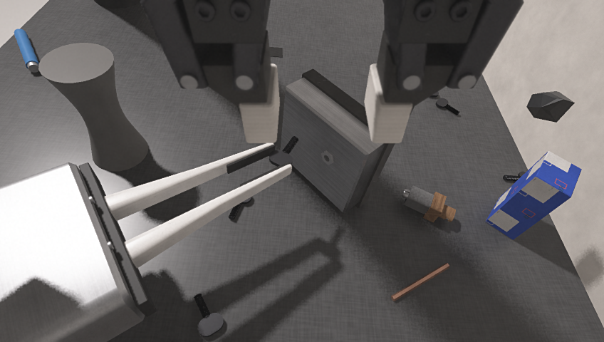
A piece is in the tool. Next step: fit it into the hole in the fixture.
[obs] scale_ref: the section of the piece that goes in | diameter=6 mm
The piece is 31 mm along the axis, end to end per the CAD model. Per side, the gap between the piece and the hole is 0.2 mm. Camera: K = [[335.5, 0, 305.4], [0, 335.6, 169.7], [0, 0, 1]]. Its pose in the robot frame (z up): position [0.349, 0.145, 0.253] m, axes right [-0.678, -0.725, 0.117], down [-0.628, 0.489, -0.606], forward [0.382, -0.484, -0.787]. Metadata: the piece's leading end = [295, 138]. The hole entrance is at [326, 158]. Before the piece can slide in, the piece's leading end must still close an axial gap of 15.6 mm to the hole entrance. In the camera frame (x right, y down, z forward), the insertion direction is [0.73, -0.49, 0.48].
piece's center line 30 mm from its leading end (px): [277, 163]
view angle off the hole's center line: 57°
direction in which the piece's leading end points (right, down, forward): [0.44, -0.69, 0.57]
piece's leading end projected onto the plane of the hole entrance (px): [309, 130]

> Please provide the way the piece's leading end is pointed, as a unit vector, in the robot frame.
[0.35, -0.94, 0.02]

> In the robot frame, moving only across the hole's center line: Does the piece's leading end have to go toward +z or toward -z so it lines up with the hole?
-z

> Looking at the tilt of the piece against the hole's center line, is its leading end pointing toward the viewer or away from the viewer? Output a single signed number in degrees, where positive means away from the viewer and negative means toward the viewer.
9

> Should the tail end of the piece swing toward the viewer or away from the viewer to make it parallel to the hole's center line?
away

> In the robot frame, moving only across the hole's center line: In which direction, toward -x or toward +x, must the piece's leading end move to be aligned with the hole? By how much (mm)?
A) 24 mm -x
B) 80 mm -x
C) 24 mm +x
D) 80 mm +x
A

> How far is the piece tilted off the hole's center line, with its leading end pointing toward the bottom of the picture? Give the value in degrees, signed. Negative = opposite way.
-19

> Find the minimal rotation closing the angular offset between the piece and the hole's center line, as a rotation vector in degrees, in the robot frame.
[1, 0, -21]
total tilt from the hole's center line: 21°
